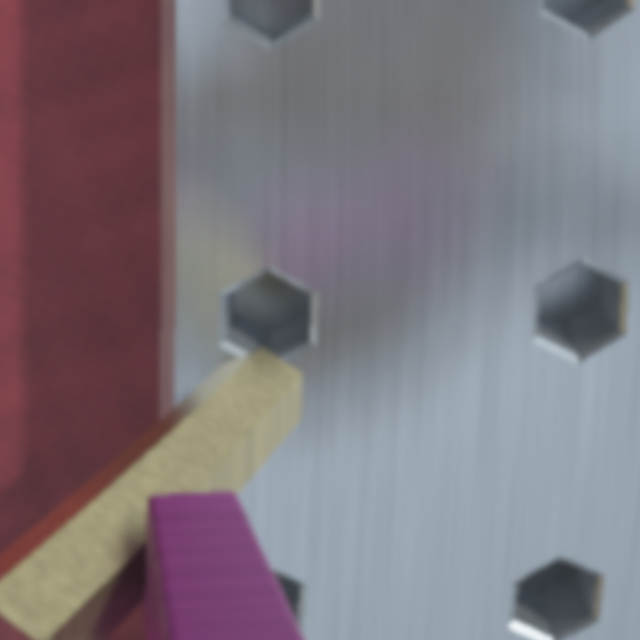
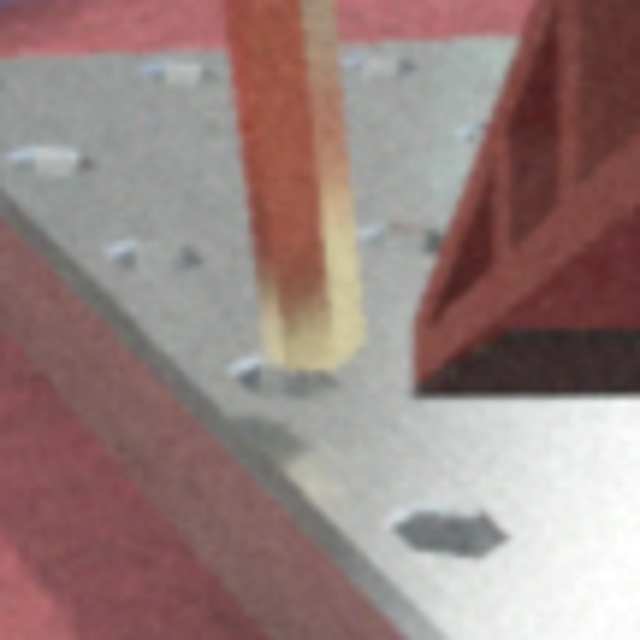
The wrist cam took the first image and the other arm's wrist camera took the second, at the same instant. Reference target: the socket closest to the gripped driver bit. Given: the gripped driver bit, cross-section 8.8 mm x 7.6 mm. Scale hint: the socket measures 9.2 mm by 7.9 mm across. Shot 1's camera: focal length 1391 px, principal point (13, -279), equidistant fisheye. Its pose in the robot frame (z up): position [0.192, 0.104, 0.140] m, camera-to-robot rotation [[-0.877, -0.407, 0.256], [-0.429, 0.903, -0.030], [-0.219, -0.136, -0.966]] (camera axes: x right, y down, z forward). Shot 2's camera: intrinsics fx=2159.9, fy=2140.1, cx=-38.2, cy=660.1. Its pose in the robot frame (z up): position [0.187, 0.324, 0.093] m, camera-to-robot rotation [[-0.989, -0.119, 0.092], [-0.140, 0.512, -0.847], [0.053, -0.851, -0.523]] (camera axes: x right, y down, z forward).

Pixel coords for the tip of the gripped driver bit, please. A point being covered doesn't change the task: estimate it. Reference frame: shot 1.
(262, 390)

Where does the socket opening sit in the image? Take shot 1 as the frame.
(268, 319)

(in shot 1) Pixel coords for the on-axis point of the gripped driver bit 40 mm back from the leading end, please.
(73, 577)

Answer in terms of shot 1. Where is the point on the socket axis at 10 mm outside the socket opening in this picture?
(263, 352)

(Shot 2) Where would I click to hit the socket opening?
(283, 376)

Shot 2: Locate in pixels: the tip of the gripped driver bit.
(315, 351)

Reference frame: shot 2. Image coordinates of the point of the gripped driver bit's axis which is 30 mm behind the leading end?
(280, 26)

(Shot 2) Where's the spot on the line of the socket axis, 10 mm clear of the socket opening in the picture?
(297, 273)

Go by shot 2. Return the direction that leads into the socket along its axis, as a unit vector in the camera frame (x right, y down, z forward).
[-0.05, 0.85, 0.52]

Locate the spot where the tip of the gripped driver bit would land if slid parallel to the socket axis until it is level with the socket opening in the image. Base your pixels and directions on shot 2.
(307, 400)

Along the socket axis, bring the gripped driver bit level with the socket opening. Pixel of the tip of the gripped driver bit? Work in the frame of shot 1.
(265, 374)

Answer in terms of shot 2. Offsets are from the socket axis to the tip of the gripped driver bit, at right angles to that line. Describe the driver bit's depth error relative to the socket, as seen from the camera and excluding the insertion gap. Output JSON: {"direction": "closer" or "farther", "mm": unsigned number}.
{"direction": "closer", "mm": 4.8}

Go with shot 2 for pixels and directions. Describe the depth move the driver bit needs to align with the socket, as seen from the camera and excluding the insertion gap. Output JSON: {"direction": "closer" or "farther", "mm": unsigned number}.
{"direction": "farther", "mm": 4.8}

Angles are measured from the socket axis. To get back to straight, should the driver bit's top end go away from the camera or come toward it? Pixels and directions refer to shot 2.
Away

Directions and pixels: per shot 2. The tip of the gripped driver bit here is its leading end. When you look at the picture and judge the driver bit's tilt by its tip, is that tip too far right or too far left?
The tip is too far right.

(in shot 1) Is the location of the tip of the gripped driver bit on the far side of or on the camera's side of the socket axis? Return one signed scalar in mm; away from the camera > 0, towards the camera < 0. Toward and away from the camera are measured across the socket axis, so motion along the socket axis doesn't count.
+5.4

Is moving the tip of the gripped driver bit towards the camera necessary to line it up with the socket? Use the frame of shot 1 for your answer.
yes

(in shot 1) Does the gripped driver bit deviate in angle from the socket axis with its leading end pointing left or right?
right

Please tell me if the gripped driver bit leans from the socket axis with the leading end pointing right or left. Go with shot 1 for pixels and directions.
right
